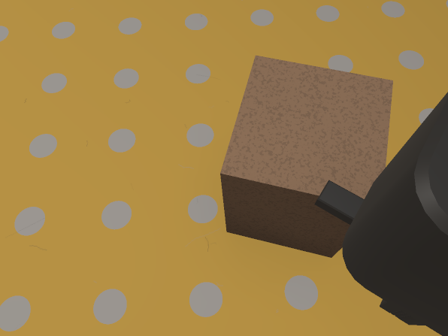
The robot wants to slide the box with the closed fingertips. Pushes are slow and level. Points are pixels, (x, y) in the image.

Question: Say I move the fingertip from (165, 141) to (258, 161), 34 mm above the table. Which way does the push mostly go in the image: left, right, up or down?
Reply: right

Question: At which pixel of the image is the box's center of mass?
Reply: (297, 167)

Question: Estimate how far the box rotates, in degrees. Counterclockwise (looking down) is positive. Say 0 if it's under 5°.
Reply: 0
